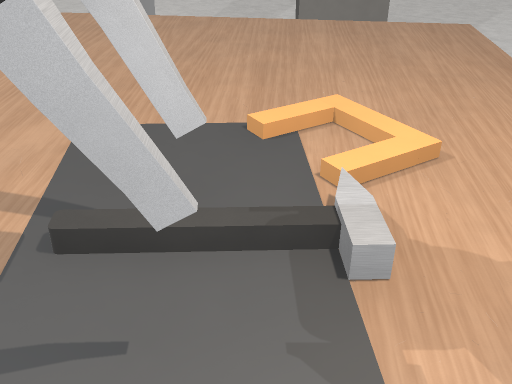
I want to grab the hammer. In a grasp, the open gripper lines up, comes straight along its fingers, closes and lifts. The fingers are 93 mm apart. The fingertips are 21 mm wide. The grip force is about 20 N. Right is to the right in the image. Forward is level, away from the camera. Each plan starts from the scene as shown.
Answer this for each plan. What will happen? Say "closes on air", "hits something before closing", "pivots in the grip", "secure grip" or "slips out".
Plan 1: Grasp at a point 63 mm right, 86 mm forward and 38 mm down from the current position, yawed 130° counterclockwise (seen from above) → closes on air
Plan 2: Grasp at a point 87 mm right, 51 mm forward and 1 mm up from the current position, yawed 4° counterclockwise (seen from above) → closes on air
